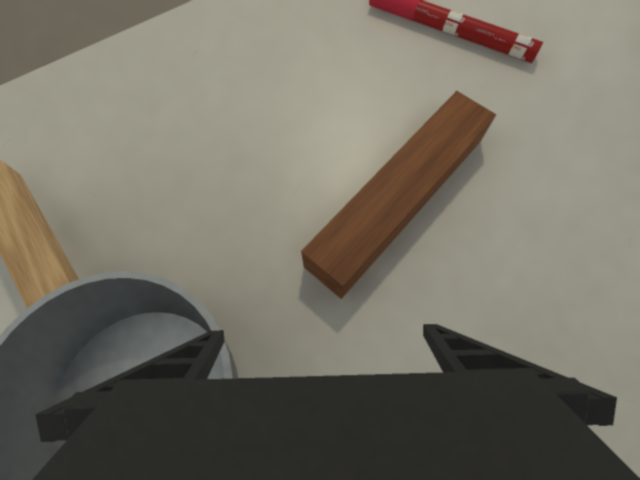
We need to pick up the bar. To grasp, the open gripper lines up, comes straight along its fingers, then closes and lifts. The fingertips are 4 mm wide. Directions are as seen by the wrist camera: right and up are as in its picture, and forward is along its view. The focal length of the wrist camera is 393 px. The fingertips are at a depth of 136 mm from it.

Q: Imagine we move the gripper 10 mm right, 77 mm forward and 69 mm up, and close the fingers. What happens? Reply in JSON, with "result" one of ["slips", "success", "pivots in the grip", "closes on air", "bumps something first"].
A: {"result": "closes on air"}

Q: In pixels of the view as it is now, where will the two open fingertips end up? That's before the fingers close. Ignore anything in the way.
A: [276, 175] and [403, 171]

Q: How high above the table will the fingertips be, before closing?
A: 50 mm

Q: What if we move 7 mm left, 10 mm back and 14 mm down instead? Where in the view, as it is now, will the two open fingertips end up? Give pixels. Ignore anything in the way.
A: [195, 386] and [409, 380]

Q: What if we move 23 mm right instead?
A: [289, 335] and [488, 329]

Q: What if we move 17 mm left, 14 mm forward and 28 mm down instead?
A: [189, 399] and [369, 393]

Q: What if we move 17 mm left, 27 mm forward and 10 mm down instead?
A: [199, 343] and [365, 338]
